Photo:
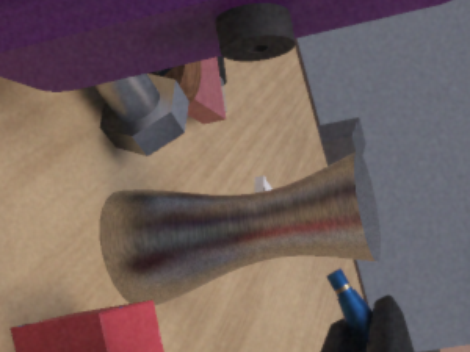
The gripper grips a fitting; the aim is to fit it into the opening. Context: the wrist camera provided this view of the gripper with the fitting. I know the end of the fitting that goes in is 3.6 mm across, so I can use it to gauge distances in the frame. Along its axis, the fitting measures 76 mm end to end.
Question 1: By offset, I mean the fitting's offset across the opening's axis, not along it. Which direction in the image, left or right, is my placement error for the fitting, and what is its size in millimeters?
Right, 7.2 mm
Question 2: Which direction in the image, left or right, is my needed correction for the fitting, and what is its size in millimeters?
Left, 7.2 mm
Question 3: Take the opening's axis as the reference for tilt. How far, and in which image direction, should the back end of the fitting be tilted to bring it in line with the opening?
20.2° to the left
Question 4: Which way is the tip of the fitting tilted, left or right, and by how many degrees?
Left, 20.2 degrees
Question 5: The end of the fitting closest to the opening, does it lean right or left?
It leans left.
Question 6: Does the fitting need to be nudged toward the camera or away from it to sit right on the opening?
Away from it
